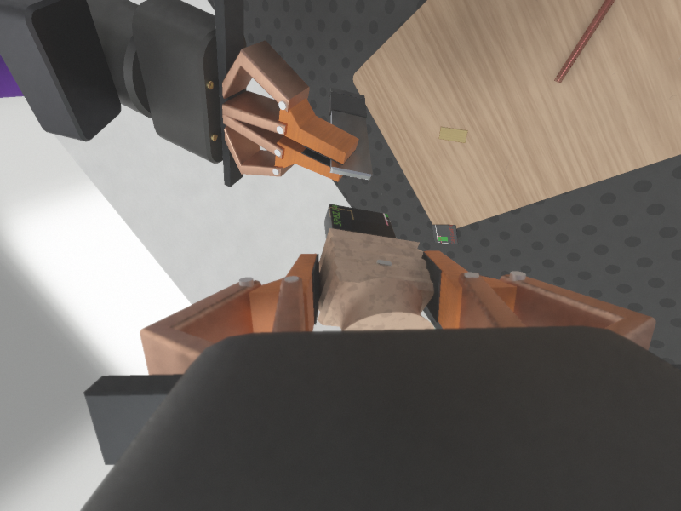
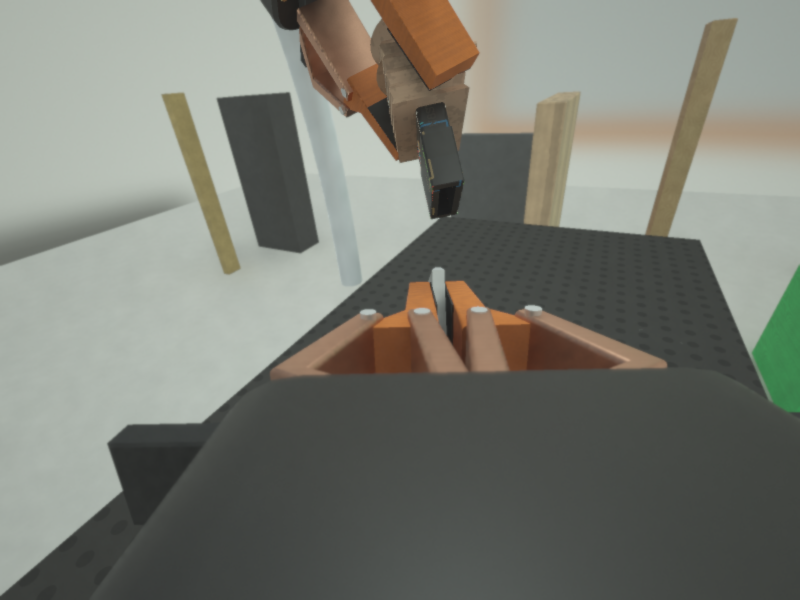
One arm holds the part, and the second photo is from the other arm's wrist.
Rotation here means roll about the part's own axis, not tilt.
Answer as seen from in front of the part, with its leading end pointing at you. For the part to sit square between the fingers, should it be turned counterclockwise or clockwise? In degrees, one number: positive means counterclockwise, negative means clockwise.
-17

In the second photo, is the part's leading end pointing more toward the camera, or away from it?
toward

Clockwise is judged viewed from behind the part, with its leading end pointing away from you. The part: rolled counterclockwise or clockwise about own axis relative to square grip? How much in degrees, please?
17 degrees clockwise
